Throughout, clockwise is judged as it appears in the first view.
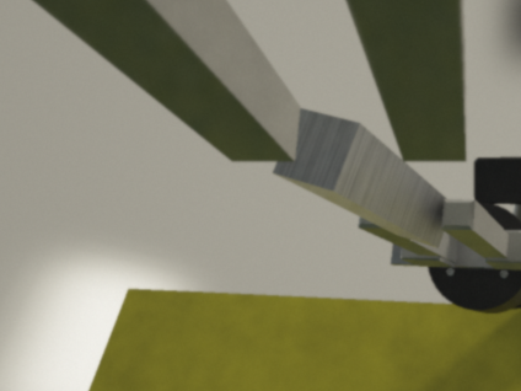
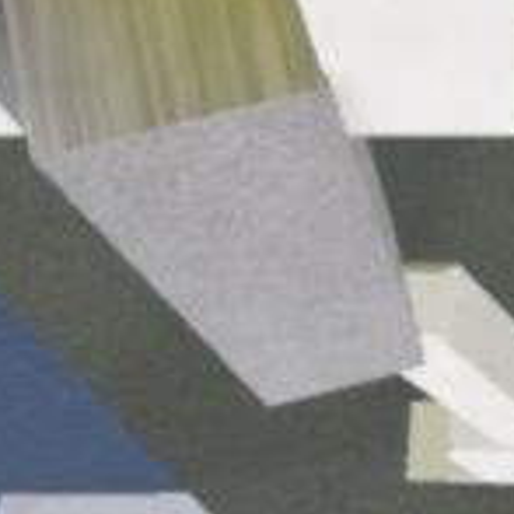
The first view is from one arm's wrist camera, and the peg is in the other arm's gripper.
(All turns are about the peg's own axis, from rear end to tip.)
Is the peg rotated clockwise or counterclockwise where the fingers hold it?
clockwise
